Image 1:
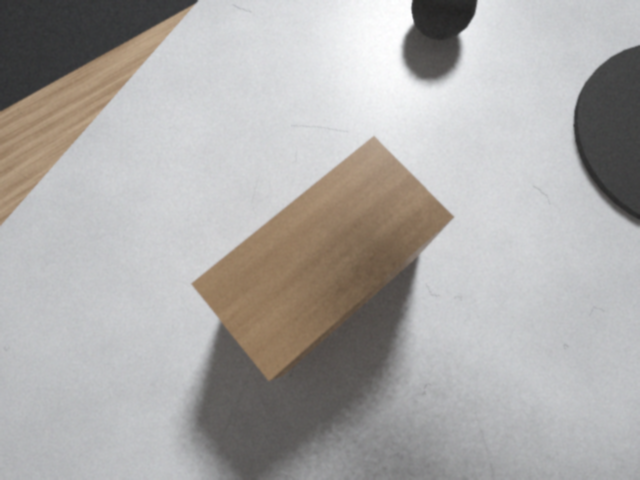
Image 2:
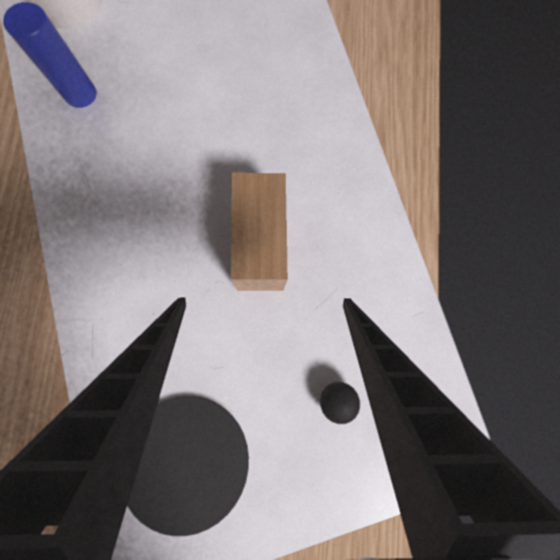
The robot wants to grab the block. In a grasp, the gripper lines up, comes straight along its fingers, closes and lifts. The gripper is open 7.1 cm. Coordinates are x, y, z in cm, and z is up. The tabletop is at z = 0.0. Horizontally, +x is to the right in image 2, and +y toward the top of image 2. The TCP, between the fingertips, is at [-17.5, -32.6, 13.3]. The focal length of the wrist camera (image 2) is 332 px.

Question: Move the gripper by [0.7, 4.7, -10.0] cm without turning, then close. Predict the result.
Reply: It's held firmly, and lifts cleanly.

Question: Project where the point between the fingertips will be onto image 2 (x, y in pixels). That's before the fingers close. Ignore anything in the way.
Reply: [274, 256]

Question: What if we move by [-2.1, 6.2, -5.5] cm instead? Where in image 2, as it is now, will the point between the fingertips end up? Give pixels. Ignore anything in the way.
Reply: [232, 214]

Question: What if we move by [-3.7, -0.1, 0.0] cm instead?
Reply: [181, 303]
